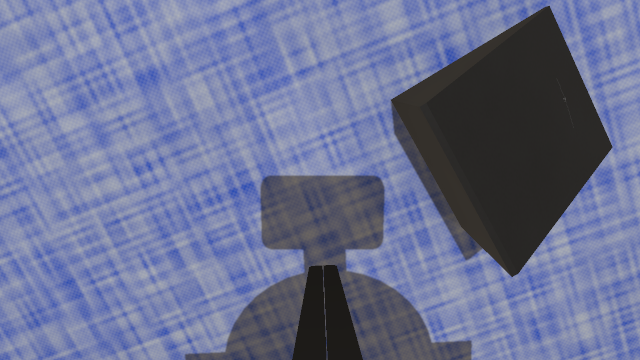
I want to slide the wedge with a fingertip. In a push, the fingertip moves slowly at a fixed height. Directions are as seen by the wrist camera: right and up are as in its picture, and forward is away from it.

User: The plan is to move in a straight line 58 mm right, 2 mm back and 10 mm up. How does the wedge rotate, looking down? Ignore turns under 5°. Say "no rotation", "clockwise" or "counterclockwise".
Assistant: counterclockwise
